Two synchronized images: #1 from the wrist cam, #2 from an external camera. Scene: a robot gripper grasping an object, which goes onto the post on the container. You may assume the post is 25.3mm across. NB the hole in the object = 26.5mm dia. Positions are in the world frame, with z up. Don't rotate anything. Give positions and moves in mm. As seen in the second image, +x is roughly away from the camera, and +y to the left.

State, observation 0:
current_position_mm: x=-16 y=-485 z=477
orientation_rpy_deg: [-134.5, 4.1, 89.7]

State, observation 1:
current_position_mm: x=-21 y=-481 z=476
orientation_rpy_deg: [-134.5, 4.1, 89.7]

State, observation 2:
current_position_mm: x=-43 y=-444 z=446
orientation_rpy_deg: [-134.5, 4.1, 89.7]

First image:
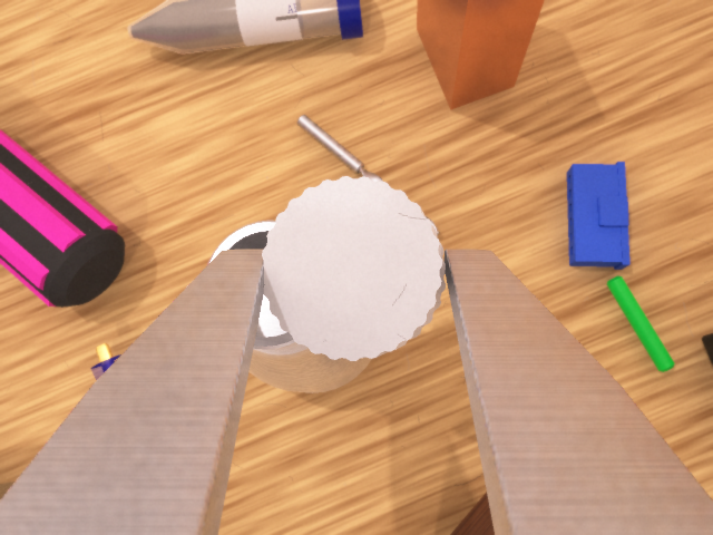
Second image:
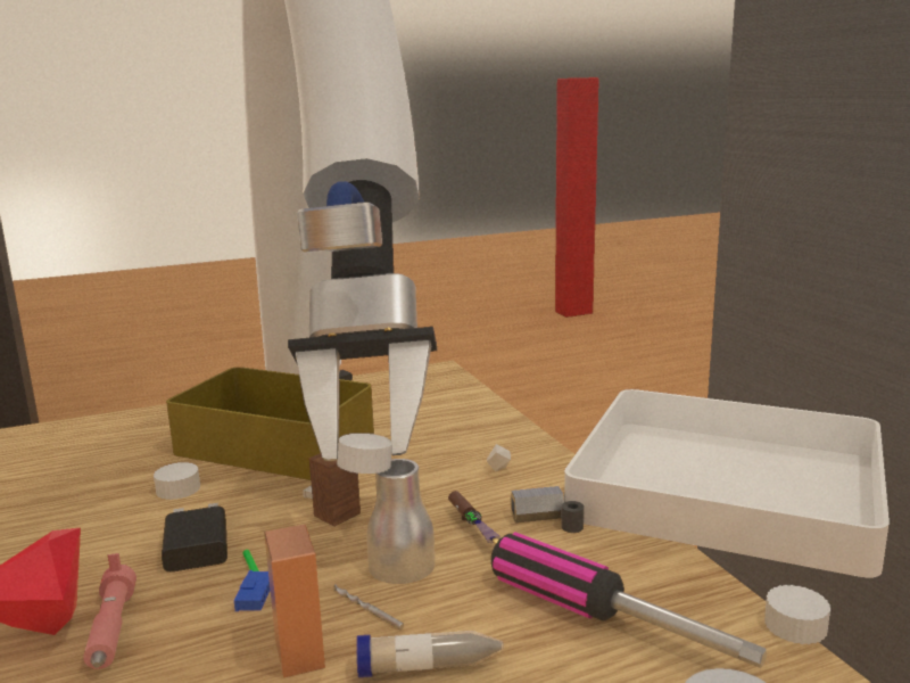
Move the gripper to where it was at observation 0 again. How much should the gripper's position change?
x=27 y=-41 z=31
